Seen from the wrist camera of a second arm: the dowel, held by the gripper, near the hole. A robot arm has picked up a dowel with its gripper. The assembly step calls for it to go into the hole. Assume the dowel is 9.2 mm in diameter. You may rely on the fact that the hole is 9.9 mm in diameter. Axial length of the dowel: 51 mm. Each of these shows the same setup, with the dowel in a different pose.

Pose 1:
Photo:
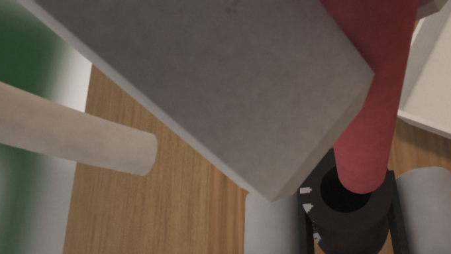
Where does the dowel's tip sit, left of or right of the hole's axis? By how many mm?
Right, 3.1 mm
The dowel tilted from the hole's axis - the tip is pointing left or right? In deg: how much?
0°
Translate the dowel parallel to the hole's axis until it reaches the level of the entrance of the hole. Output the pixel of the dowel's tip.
(361, 171)

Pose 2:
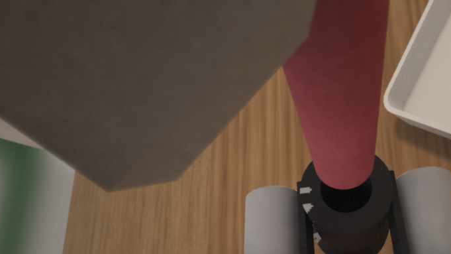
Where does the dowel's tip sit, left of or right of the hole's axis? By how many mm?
Right, 0.2 mm
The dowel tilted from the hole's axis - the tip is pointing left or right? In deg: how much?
0°
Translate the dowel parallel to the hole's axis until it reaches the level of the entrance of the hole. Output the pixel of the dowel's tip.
(346, 188)

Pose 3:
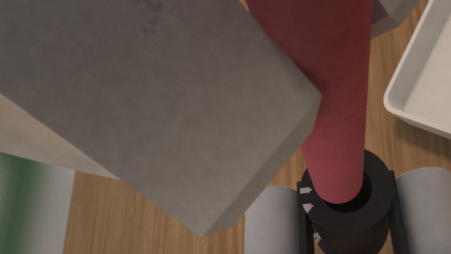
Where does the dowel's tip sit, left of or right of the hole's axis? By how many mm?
Left, 1.3 mm
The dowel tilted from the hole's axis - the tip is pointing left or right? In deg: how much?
0°
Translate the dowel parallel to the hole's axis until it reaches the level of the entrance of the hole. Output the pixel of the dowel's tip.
(338, 183)

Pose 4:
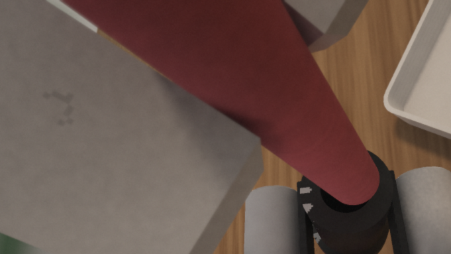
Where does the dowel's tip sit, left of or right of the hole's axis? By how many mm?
Right, 1.6 mm
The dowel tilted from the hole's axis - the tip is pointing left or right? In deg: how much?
Right, 12°
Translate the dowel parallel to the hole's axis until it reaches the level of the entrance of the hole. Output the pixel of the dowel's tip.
(354, 187)

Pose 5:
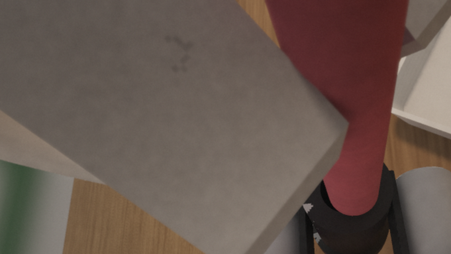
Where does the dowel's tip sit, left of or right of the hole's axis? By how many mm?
Right, 1.3 mm
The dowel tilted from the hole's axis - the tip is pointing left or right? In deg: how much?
0°
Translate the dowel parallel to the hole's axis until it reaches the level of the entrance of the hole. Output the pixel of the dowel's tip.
(353, 193)

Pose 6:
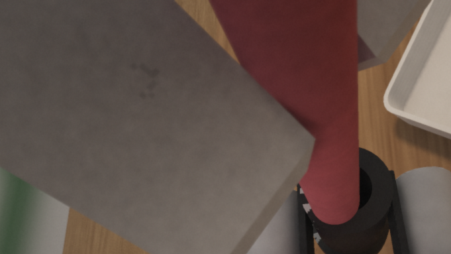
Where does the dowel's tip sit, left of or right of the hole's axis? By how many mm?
Left, 2.5 mm
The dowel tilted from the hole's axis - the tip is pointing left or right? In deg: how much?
0°
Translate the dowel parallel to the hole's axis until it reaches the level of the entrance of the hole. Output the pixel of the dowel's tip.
(334, 200)

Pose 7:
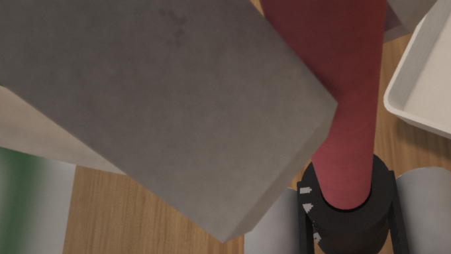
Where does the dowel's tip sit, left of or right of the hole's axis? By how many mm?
0.0 mm
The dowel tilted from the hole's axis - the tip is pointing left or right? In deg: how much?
0°
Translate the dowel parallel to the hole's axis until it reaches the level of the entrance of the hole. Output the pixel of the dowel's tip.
(345, 187)

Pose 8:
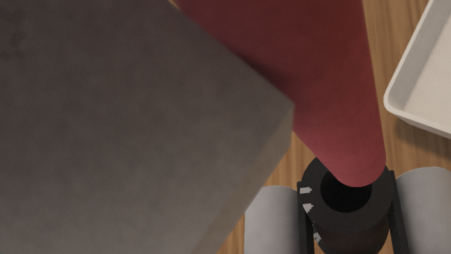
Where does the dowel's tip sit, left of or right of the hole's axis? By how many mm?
Right, 2.3 mm
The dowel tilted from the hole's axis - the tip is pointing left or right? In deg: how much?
Right, 7°
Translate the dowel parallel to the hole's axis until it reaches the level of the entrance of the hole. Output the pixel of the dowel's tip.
(357, 181)
